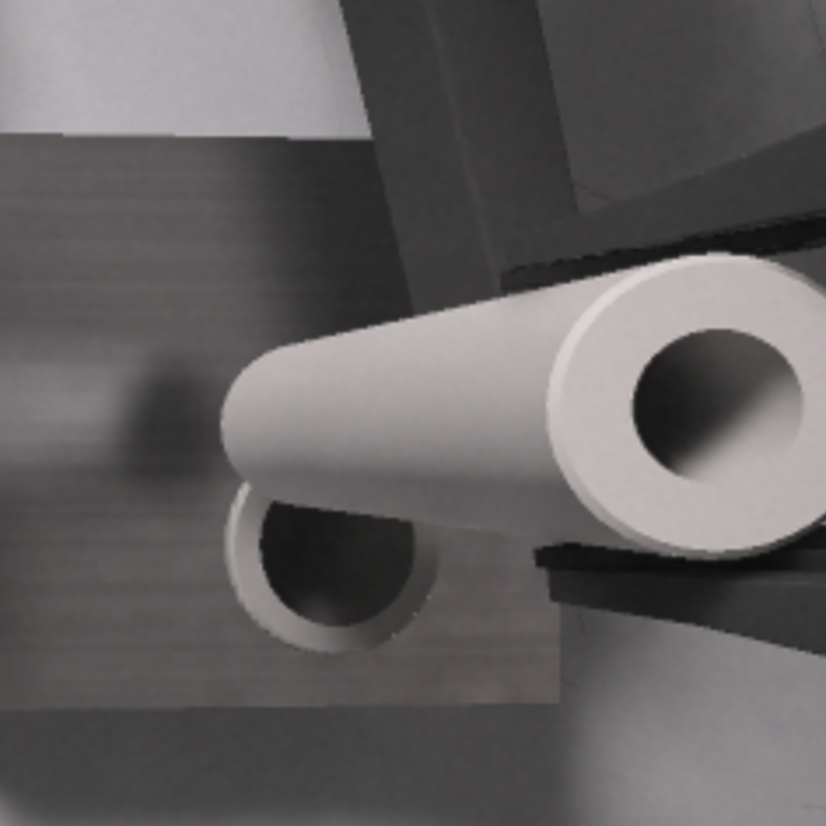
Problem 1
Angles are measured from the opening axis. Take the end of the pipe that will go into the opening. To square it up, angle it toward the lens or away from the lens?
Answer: Toward the lens

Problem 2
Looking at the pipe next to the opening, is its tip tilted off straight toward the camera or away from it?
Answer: Its tip is tilted off away from the camera.

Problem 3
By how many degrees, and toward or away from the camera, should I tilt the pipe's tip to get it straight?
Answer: 15 degrees, toward the camera.

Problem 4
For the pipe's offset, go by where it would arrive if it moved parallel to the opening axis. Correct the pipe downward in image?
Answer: Yes

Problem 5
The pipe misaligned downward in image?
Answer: No

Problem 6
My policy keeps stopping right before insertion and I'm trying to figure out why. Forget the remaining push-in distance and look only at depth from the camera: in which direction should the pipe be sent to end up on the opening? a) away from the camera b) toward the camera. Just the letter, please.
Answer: a

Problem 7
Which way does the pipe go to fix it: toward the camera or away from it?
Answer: Away from the camera, 11.1 mm.
